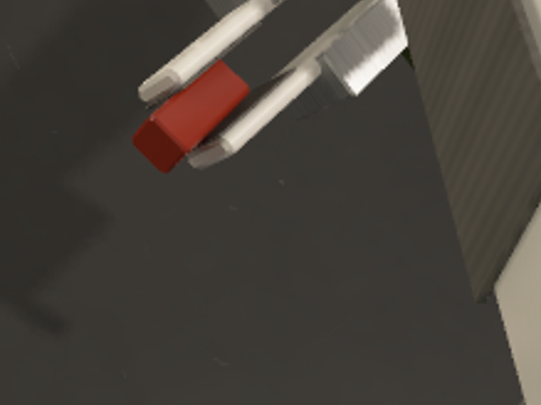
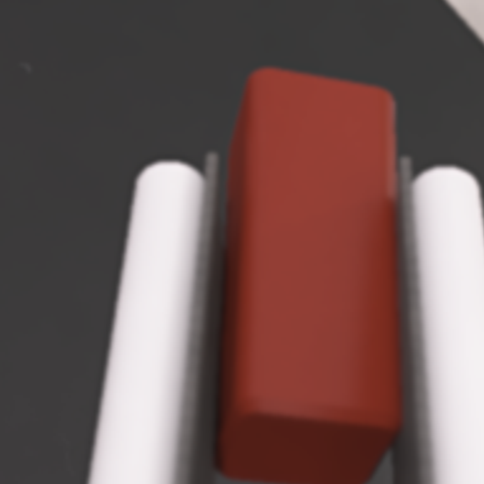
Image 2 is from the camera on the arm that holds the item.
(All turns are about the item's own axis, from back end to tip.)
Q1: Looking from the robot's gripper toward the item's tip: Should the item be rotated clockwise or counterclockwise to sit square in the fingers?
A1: counterclockwise

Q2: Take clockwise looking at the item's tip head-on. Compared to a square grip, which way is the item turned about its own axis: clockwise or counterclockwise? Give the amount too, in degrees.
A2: 12° counterclockwise

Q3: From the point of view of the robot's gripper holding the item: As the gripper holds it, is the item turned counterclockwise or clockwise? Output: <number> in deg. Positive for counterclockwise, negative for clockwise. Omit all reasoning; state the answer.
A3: -12
